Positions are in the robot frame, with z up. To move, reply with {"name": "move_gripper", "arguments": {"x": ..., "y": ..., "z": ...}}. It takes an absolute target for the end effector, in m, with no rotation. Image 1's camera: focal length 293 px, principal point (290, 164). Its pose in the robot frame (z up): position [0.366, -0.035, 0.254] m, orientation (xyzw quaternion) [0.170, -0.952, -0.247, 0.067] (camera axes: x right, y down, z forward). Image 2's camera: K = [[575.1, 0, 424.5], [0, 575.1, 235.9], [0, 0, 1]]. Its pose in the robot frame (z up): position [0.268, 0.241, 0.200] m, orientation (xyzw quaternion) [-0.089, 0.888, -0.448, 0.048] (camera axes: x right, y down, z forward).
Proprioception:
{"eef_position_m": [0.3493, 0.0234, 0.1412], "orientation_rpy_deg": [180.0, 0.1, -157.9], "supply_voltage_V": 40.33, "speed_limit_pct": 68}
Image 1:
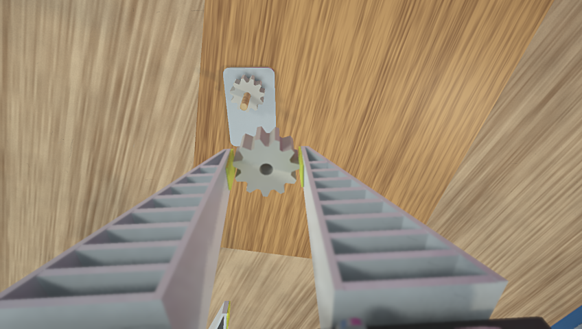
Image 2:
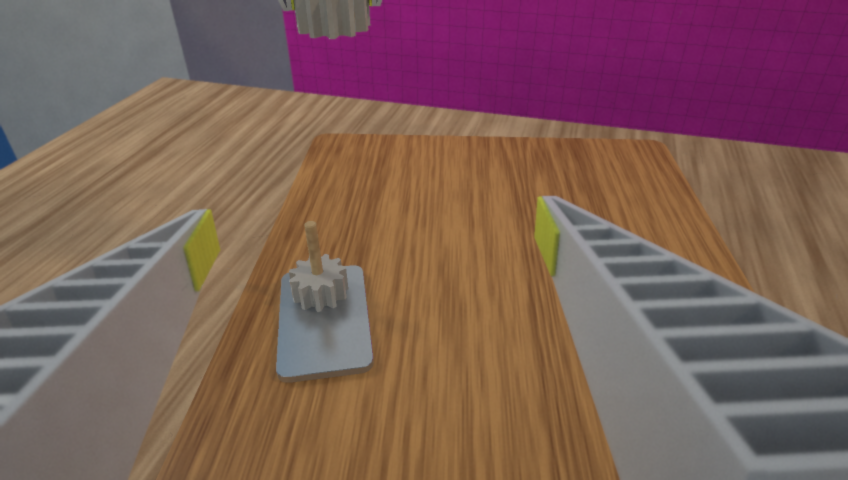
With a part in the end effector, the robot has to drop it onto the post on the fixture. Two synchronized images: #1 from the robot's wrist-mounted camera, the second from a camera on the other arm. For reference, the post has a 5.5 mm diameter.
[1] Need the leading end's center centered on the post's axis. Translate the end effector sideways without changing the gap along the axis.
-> {"name": "move_gripper", "arguments": {"x": 0.3656, "y": 0.0360, "z": 0.1412}}
